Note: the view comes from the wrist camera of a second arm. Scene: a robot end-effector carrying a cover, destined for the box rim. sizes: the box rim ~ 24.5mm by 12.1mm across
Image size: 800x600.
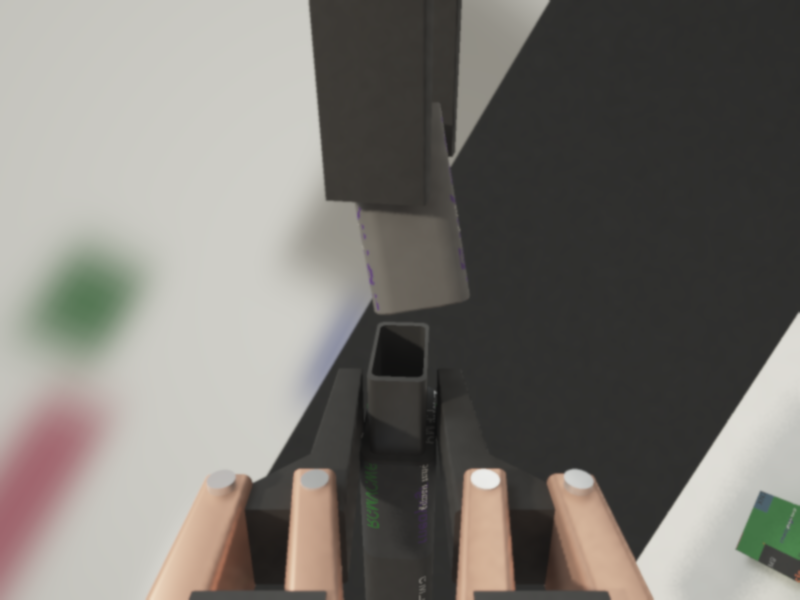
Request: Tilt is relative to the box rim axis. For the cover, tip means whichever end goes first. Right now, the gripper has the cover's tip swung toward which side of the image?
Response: Right
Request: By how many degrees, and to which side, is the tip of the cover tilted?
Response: 10° to the right
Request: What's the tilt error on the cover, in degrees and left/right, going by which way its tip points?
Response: 10° right
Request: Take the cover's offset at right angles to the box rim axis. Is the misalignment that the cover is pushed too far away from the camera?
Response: No
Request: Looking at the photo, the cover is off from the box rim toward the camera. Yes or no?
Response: Yes
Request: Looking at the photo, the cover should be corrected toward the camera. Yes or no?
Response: No
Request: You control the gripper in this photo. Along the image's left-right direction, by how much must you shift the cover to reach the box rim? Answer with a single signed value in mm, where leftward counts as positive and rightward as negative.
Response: +4.6 mm
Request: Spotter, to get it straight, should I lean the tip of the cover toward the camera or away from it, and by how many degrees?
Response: Away from the camera, 15°
